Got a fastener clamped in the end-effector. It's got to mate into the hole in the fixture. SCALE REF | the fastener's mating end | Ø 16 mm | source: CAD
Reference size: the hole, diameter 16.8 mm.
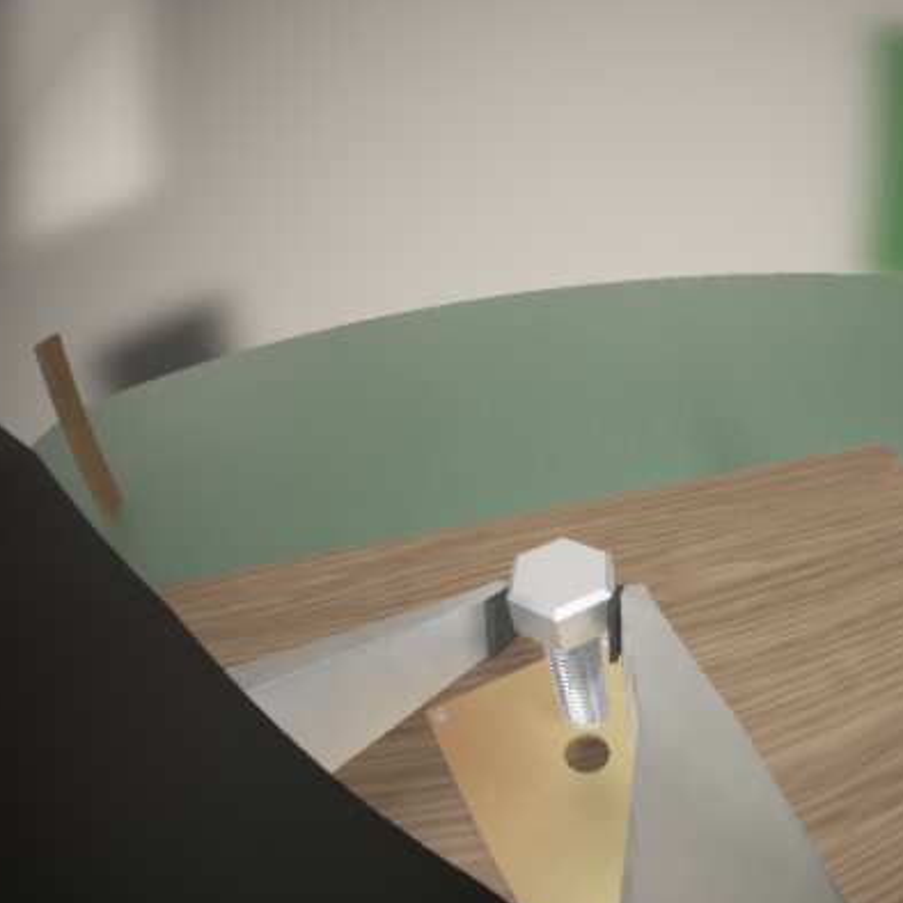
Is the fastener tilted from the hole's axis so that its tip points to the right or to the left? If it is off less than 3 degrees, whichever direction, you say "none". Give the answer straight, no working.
none

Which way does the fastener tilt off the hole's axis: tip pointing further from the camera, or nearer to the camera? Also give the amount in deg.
1 degree further

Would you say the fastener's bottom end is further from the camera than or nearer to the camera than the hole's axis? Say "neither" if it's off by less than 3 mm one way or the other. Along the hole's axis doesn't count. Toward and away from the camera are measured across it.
neither
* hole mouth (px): x=587, y=753
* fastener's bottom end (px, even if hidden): x=585, y=709
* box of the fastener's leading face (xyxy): [563, 691, 607, 728]
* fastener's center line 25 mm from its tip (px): x=576, y=664
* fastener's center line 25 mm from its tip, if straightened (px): x=576, y=662
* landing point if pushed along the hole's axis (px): x=594, y=750
